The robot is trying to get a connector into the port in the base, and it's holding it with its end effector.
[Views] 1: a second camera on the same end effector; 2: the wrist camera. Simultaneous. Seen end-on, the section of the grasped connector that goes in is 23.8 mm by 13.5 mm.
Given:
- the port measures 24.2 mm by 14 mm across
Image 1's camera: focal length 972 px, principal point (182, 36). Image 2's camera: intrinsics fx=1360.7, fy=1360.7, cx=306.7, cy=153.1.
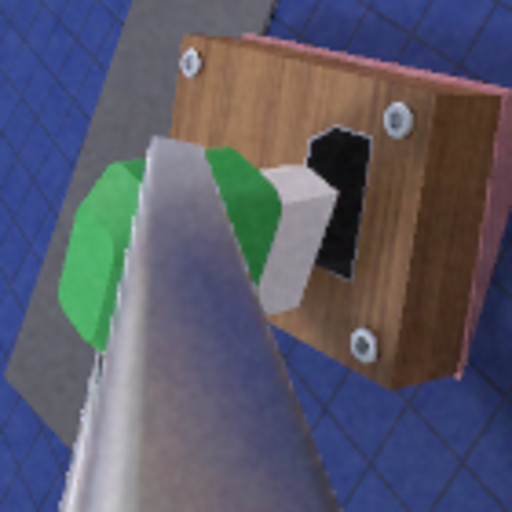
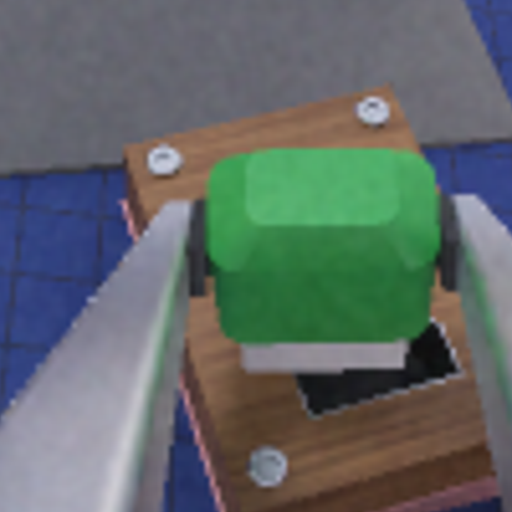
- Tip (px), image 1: (293, 228)
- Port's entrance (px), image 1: (331, 198)
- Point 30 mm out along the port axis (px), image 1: (194, 206)
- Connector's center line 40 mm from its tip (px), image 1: (97, 270)
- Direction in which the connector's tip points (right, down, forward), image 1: [0.80, -0.04, 0.60]
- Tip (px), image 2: (323, 329)
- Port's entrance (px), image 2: (370, 354)
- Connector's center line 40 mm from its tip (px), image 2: (322, 195)
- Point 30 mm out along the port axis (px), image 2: (396, 255)
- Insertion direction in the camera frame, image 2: [-0.08, 0.57, 0.82]
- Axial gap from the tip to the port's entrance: 4 mm
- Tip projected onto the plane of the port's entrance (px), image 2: (321, 340)
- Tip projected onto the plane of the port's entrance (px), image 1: (308, 226)
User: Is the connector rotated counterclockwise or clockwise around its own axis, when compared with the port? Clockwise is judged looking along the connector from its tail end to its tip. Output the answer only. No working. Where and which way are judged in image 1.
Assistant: Clockwise
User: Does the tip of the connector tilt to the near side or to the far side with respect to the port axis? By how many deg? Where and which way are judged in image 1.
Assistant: Near side, 2°
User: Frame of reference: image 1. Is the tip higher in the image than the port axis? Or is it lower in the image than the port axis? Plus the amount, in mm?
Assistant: Lower, 5 mm
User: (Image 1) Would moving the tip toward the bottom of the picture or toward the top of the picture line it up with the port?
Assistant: Up
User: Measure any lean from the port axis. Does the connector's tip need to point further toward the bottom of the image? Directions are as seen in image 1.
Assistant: Yes
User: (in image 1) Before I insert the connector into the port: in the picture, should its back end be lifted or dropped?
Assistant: Lifted
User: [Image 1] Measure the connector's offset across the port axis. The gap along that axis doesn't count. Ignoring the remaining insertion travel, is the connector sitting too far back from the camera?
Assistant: Yes.
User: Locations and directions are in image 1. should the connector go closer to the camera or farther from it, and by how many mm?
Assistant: closer to the camera, 6 mm
